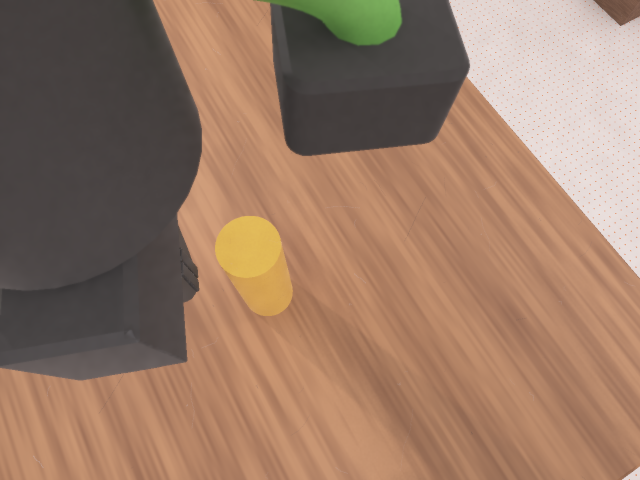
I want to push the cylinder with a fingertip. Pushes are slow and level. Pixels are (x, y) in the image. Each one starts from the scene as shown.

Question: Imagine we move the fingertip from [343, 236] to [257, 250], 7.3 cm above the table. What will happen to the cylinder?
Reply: It starts to tip over.

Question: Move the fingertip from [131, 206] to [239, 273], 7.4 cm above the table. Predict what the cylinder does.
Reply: It starts to tip over.

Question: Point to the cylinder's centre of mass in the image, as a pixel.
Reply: [259, 272]
